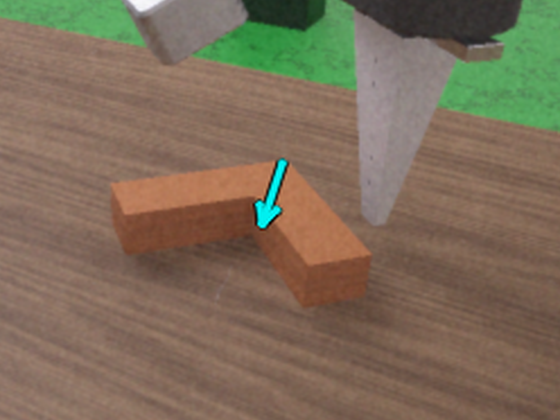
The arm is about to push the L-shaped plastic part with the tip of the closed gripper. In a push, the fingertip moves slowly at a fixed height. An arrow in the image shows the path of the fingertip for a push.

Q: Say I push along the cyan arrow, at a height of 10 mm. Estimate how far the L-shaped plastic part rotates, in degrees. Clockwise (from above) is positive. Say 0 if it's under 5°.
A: 26
